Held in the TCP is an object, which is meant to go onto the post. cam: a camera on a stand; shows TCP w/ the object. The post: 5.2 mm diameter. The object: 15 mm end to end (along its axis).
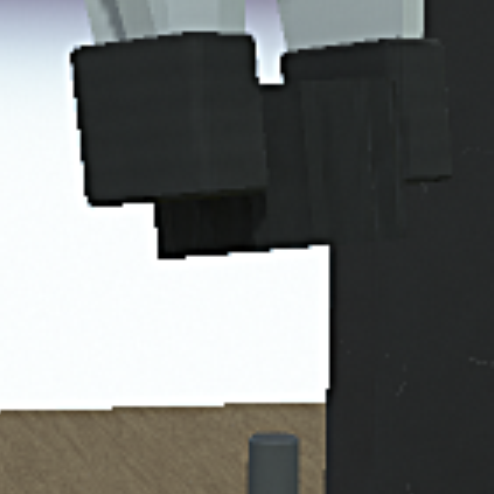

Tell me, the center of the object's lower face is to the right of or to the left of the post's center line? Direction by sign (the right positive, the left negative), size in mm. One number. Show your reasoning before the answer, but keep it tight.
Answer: Lower end at (283, 248), post at (274, 436)
Gap along the axis ≈ 19.3 mm
Pushed straight on, it lands at (280, 441)
Its miss has a component of 6.8 px to the right
Scale that way ≈ 9.93 px/mm
Offset = 6.8 / 9.93 = 0.7 mm
So: 0.7
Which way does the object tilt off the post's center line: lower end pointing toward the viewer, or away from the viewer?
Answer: toward
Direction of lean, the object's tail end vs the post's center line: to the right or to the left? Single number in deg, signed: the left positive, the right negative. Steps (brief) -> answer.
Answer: Lower end at (283, 248)
10 mm back along its center line: (274, 145)
If it were straight, that would be at (285, 145)
The difference has a component of 11.5 px to the left
At about 10.29 px/mm, that's 11.5 / 10.29 = 1.1 mm
Its tail end leans asin(1.1 / 10) = 6° that way, so its lower end points to the right
So: 6
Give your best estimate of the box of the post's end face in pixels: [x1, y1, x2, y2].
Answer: [248, 431, 299, 441]
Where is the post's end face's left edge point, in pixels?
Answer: (248, 436)
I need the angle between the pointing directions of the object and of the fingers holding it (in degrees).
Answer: 0
